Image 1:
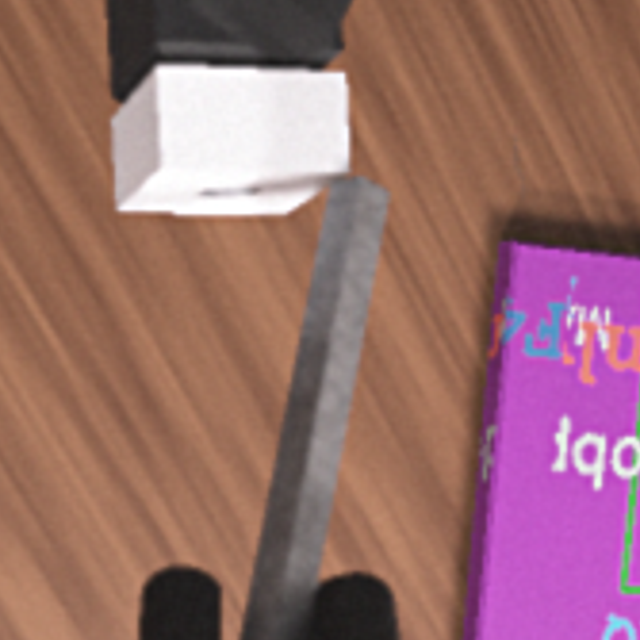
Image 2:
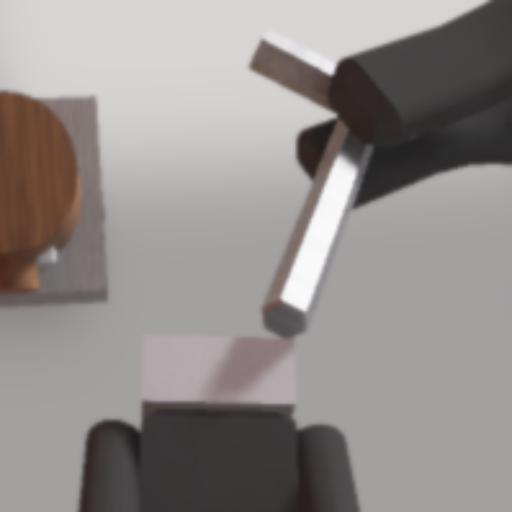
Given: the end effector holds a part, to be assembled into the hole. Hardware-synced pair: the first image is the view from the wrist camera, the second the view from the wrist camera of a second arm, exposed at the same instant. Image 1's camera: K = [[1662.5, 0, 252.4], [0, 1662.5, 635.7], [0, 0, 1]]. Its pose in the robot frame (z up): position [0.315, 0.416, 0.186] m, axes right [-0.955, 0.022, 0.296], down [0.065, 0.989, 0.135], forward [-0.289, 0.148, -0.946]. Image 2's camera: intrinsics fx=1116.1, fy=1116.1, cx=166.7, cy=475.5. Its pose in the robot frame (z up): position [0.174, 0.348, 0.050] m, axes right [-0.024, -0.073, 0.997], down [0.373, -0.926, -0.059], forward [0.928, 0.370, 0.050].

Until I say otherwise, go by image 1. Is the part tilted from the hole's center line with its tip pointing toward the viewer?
no

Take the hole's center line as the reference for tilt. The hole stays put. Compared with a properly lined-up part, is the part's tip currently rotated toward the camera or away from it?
The tip is rotated 23° away from the camera.

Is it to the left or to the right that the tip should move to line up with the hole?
left

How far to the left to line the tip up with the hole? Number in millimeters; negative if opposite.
9.8

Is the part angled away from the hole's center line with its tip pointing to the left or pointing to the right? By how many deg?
right, 12 degrees

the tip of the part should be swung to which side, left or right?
left

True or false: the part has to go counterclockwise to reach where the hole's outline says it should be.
False.

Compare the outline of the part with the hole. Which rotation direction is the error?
Counterclockwise

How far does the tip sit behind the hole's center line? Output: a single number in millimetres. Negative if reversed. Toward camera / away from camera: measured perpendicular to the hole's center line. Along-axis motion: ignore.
-3.2

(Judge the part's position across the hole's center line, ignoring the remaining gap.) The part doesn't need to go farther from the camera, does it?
Yes, it does.
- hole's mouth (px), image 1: (228, 192)
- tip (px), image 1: (358, 193)
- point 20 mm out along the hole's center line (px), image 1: (241, 455)
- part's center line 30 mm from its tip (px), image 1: (287, 562)
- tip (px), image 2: (283, 321)
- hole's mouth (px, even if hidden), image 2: (214, 369)
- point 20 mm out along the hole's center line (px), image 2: (215, 209)
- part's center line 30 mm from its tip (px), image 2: (344, 162)
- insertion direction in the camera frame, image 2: [-0.02, 0.93, -0.37]
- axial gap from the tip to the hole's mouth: 1.2 mm
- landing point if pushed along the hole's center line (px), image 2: (283, 332)
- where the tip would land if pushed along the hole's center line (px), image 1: (358, 176)

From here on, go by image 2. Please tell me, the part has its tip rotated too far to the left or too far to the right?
Too far to the left.

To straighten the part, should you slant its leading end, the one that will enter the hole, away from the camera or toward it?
away

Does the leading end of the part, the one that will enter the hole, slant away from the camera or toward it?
toward
